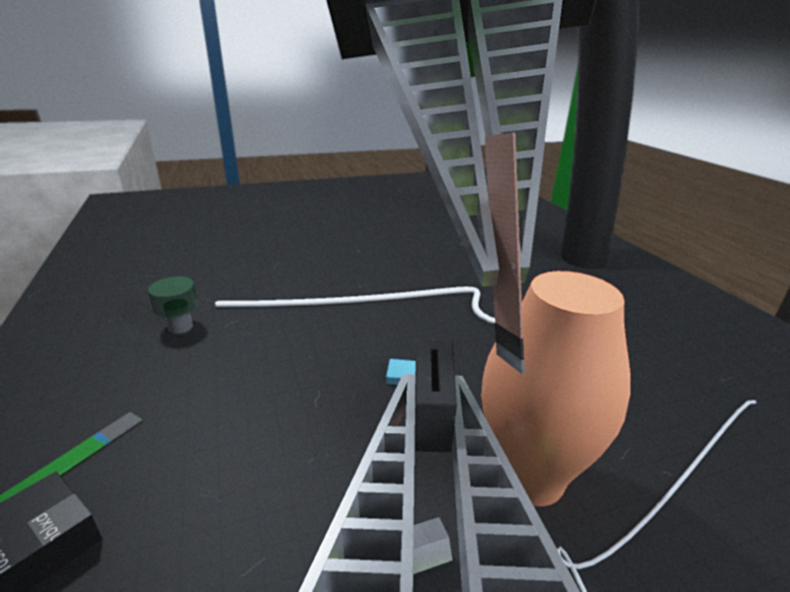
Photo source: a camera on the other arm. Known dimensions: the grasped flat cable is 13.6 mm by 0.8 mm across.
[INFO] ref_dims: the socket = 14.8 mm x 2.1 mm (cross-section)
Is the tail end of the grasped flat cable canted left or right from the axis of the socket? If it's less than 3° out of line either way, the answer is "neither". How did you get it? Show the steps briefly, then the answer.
Tip at [509, 363]
50 mm back along its center line: [500, 175]
If it were straight, that would be at [547, 200]
The difference has a component of 45.5 px left
At about 4.65 px/mm, that's 45.5 / 4.65 = 9.8 mm
Its tail end leans asin(9.8 / 50) = 11° that way, so its tip points right
Answer: Left
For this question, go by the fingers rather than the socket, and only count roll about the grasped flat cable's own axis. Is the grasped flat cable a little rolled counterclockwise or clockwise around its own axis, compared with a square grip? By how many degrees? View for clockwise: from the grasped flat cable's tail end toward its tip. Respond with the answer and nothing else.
20° counterclockwise
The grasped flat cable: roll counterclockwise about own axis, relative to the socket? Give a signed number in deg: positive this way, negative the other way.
21
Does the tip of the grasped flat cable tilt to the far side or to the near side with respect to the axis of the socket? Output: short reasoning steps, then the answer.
If it were straight, the grasped flat cable would be seen about 43° from end-on
It's seen about 63° from end-on
Its tail end leans 63 - 43 = 20° to the far side, so its tip points to the near side
Answer: Near side
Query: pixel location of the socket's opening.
[435, 369]
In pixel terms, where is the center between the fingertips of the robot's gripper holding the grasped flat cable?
[504, 276]
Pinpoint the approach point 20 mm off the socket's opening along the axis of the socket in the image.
[438, 317]
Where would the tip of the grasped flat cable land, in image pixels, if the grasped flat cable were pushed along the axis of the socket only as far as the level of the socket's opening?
[508, 371]
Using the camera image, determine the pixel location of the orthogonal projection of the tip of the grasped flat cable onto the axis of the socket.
[435, 361]
